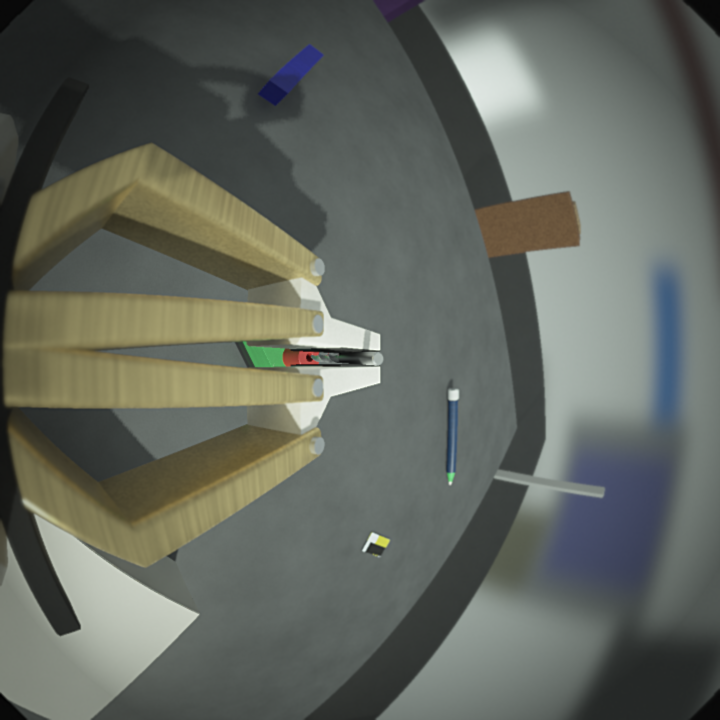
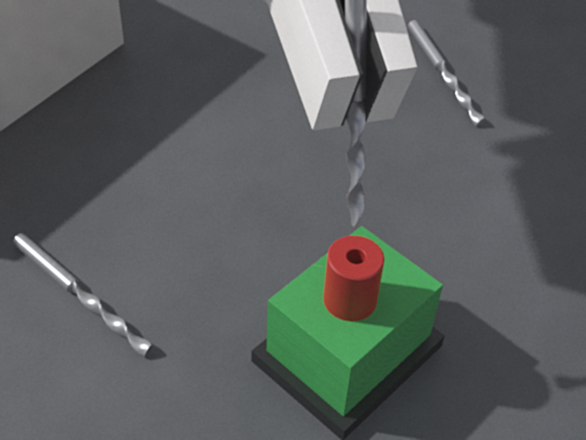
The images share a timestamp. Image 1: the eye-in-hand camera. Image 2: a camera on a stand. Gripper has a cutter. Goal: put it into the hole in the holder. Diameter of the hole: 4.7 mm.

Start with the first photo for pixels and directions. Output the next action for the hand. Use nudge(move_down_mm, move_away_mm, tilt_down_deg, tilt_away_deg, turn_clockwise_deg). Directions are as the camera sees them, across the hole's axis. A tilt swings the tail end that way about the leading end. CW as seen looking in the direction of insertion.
nudge(0.1, 3.4, 0, 15, 0)
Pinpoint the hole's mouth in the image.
(309, 357)
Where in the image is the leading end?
(314, 357)
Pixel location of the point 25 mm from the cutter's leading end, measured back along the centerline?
(335, 357)
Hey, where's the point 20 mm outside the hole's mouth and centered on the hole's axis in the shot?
(333, 357)
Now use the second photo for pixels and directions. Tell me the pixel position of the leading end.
(355, 221)
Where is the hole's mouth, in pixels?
(356, 256)
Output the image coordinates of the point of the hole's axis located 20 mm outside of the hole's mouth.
(364, 199)
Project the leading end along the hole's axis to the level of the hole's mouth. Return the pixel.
(352, 245)
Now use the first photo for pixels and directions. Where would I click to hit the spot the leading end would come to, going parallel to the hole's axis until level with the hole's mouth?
(304, 357)
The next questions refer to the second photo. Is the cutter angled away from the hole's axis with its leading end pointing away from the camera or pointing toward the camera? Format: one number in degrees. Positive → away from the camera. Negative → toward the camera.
-14
